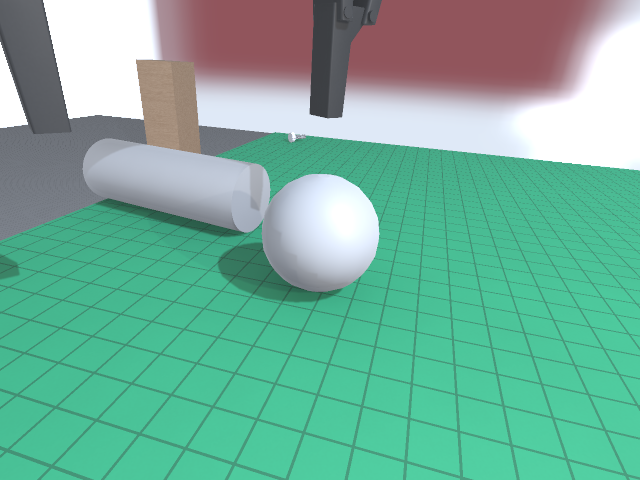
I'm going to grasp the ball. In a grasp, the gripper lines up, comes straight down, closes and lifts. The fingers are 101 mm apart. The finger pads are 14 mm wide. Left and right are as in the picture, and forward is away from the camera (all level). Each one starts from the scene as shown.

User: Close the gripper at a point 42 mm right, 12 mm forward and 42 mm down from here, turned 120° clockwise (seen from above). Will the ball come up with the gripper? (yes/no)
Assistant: yes

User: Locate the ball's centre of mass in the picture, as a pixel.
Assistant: (320, 233)

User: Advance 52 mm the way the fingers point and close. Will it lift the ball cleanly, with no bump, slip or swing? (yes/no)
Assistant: no

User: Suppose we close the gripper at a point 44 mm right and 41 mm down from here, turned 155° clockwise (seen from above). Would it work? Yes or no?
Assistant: Yes

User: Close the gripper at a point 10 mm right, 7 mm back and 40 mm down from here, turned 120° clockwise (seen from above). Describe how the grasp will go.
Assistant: A finger hits the solid steel rod on the way in.

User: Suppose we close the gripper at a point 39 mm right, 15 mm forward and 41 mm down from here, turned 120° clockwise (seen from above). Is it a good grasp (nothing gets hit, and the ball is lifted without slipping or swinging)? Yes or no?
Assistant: Yes

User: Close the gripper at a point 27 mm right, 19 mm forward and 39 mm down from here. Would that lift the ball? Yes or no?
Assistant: No
